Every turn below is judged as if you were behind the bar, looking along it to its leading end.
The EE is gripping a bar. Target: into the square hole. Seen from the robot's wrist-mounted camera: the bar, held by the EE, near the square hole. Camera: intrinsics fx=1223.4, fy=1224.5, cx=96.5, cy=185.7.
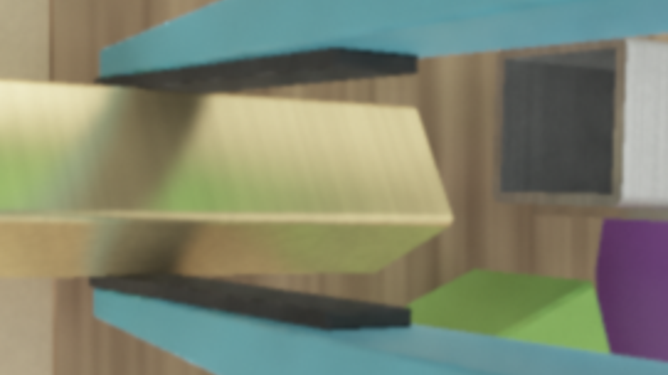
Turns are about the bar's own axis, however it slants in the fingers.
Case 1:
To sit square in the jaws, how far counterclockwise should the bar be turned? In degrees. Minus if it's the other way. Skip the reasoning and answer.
-27

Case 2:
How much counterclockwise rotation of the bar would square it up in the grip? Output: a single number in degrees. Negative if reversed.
-27
